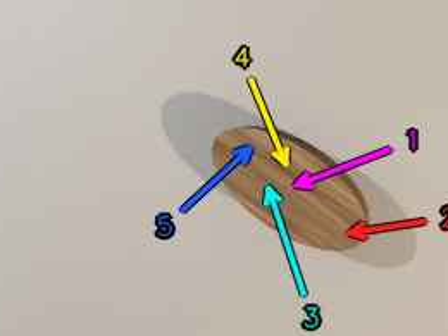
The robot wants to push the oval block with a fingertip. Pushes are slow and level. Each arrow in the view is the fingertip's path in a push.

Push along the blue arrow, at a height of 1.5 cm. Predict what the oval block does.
It slides, and turns clockwise by about 35° (seen from above).
